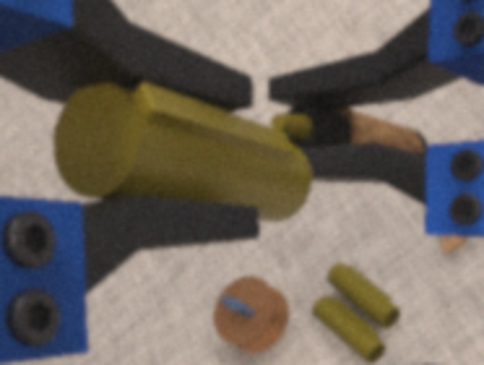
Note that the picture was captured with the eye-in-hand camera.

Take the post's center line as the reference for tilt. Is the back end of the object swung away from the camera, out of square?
No

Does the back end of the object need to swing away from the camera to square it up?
Yes

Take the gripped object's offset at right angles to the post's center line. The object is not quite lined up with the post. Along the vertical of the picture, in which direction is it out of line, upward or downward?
Downward

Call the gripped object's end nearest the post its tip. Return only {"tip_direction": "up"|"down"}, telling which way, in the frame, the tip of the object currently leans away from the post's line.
{"tip_direction": "down"}

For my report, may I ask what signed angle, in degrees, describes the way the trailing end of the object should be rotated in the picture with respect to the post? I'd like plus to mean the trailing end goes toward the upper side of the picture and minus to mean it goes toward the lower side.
-3°

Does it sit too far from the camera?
No.

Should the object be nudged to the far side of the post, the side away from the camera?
Yes

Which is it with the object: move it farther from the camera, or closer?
Move it farther from the camera, 14.3 mm.
